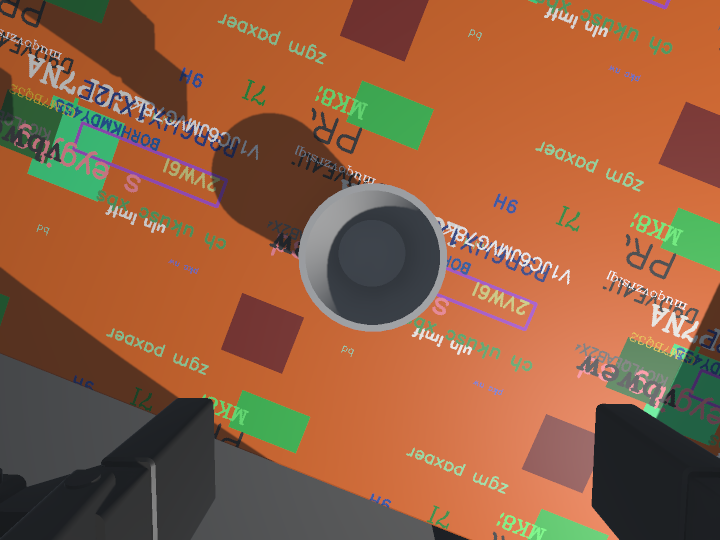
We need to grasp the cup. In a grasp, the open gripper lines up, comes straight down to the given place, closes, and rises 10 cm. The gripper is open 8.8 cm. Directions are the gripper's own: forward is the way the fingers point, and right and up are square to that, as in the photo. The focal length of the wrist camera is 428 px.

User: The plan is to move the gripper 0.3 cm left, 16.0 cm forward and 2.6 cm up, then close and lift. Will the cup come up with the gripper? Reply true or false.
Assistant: true

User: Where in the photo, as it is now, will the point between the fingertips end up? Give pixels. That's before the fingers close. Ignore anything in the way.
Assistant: (378, 279)
